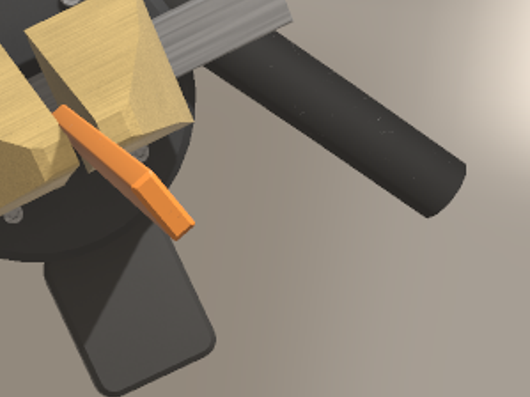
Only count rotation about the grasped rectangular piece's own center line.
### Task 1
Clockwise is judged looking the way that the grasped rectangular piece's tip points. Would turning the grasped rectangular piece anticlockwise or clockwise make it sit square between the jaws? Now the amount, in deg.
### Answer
anticlockwise, 15.8 degrees

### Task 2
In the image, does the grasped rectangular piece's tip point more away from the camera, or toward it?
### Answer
toward

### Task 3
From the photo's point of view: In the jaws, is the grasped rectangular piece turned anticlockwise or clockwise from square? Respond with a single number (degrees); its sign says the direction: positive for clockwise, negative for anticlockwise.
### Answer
-15.8
